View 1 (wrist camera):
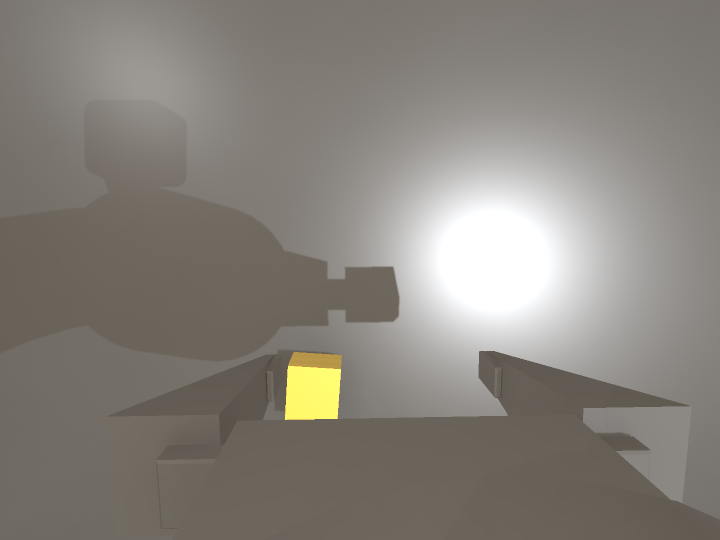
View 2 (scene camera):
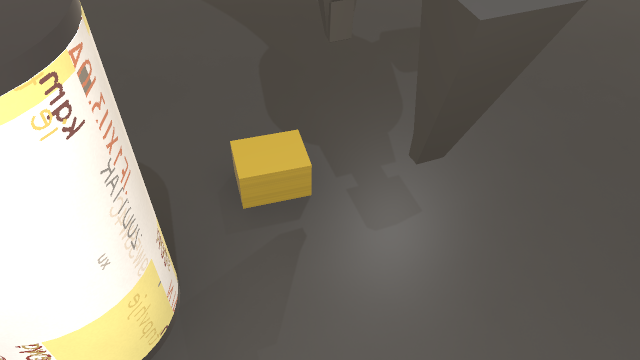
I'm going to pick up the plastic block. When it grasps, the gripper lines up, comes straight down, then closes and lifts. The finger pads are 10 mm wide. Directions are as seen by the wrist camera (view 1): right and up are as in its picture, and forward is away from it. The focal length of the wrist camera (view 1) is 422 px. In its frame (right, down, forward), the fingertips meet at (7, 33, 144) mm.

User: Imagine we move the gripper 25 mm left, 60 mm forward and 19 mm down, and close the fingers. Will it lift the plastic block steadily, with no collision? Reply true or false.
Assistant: true
